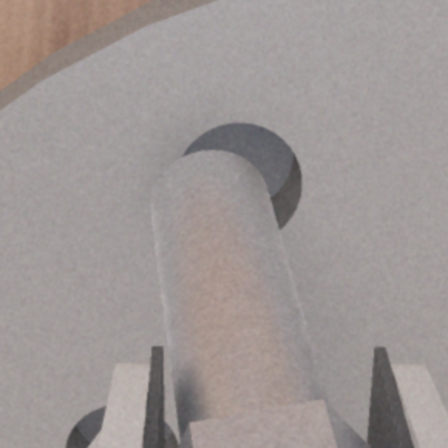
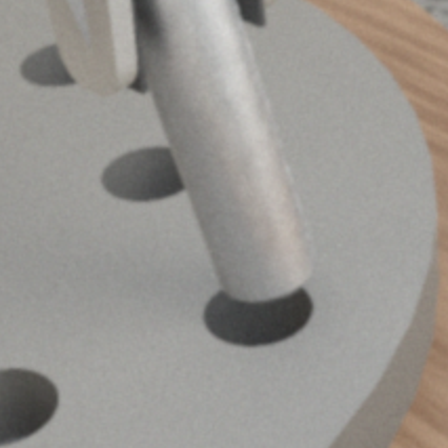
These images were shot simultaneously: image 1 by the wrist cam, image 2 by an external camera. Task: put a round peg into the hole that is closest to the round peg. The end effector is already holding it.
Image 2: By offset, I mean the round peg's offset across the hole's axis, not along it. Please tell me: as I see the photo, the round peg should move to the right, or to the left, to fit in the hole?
To the left

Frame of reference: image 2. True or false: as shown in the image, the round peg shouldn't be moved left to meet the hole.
False

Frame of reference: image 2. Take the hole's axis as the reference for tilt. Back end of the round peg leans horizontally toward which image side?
Left

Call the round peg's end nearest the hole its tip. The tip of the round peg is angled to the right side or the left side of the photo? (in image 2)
It is angled to the right side.

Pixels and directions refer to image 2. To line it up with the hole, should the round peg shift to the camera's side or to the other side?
the camera's side

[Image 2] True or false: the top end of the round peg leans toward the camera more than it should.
False

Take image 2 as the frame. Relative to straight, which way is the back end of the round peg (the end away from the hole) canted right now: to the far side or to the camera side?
Far side
